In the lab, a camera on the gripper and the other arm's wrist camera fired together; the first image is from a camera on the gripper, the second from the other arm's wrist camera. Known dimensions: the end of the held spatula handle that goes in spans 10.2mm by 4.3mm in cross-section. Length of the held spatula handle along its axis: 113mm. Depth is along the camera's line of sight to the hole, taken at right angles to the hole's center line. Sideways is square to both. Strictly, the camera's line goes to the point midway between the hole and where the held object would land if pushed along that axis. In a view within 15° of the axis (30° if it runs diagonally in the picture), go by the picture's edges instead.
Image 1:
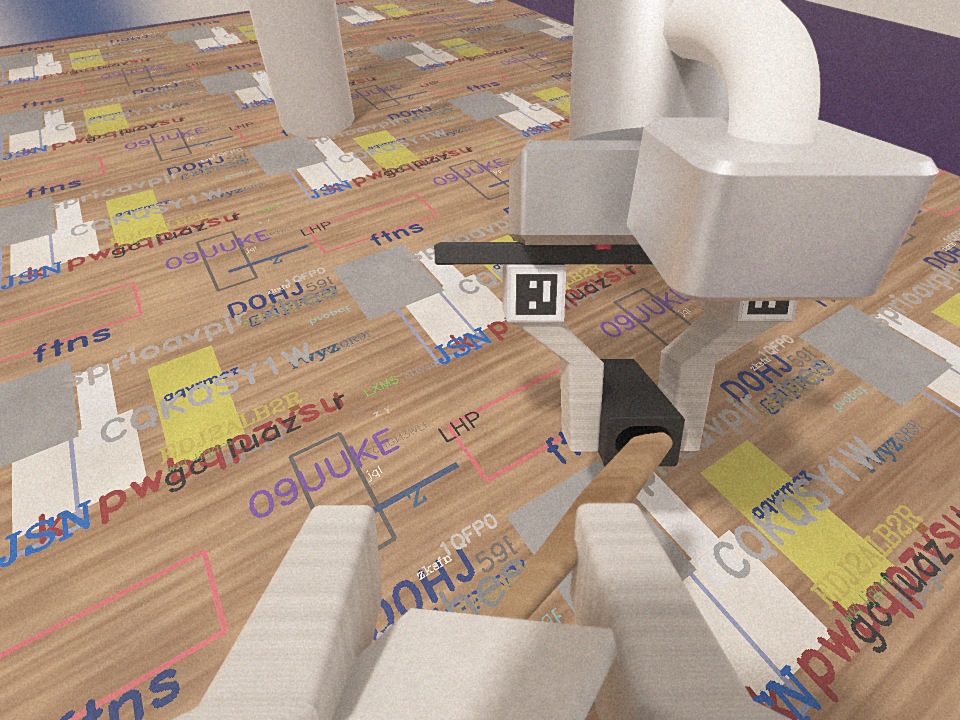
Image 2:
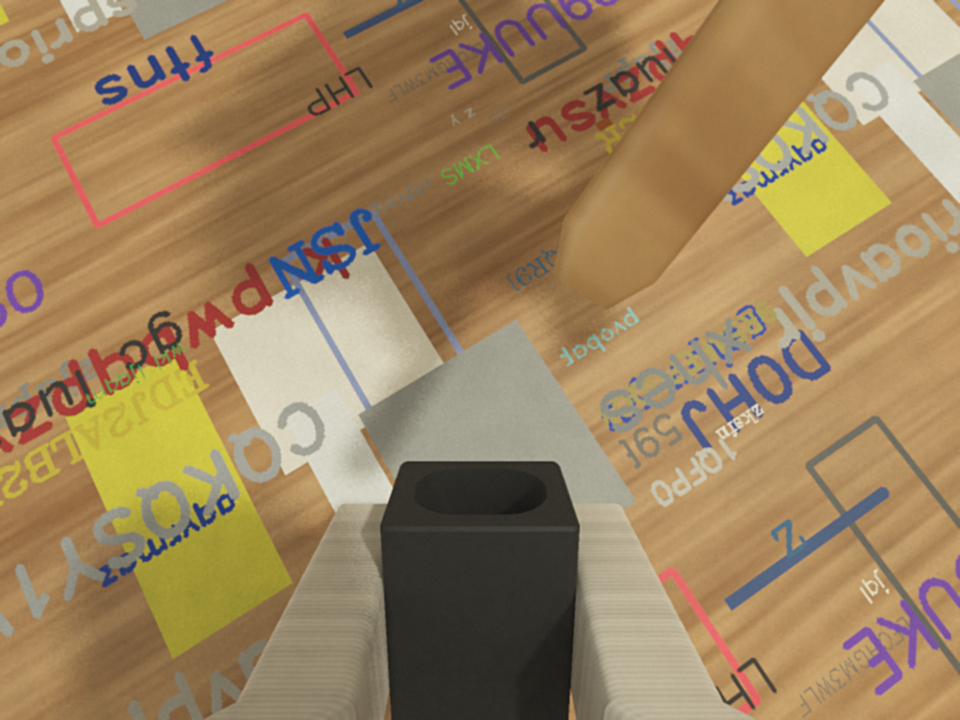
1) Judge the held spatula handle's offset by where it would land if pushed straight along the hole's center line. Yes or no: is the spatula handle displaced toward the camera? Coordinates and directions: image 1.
Yes

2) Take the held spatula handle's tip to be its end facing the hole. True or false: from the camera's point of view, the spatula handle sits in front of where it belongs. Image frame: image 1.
True

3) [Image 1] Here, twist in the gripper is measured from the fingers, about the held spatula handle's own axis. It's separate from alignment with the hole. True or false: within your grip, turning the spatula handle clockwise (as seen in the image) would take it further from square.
False

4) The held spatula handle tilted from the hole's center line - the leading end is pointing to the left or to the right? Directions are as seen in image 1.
Right

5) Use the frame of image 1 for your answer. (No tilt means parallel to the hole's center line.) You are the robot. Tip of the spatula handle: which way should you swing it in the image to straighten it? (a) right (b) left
b

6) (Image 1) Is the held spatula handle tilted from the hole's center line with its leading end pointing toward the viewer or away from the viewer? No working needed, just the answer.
Away

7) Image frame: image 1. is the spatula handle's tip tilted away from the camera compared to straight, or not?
yes

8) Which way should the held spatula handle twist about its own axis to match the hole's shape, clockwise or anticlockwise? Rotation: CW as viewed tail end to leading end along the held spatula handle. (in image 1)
Clockwise

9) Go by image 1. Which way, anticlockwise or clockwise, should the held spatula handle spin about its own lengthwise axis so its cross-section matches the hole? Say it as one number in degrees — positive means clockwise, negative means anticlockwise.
22
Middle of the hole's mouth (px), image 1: [643, 442]
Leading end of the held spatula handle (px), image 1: [654, 438]
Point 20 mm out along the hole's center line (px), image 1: [667, 480]
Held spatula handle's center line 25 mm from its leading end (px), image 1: [623, 476]
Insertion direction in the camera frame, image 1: [-0.01, -0.35, 0.94]
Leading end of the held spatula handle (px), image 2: [580, 292]
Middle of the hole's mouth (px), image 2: [479, 489]
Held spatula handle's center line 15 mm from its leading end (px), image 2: [706, 127]
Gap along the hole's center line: 2.85 cm
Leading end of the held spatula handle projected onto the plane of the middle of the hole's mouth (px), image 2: [565, 581]
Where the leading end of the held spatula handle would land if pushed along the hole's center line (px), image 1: [622, 390]
